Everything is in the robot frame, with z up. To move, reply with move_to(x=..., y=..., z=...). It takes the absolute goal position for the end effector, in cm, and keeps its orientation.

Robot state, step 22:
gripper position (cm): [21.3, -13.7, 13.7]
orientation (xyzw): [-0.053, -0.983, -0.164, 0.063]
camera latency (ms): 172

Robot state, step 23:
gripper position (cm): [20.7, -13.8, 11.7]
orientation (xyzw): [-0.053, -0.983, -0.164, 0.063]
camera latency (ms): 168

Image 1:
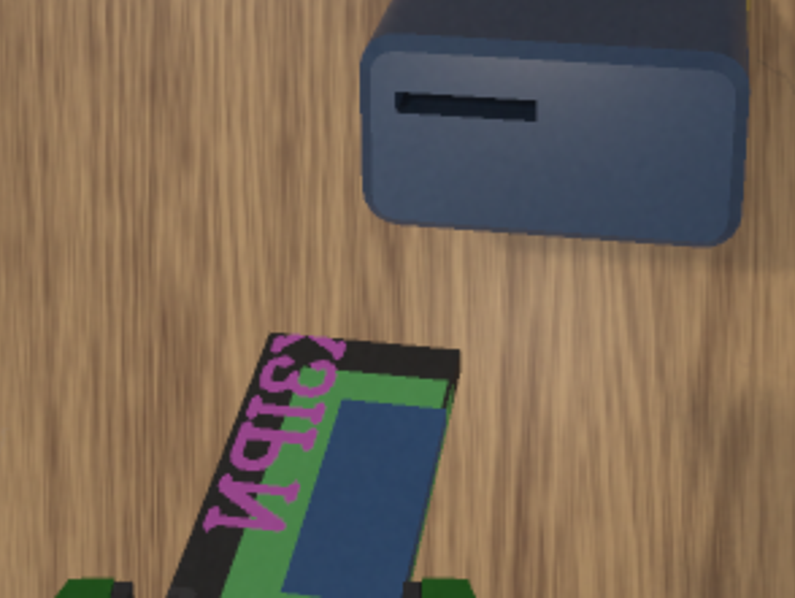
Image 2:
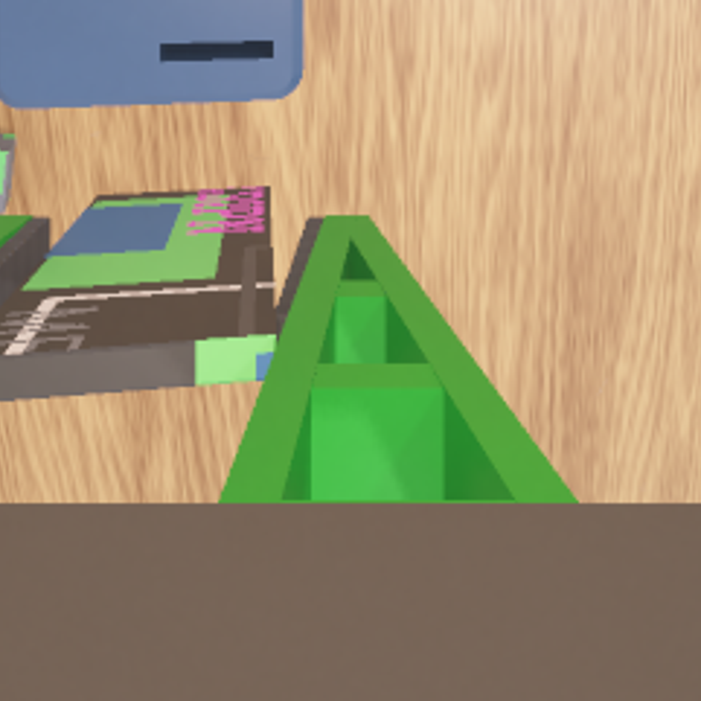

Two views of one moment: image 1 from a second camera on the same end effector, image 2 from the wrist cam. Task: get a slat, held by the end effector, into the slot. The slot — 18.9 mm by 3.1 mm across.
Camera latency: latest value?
168 ms

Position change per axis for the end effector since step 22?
[-0.6, -0.1, -2.0]

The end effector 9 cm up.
move_to(x=20.7, y=-13.8, z=20.7)
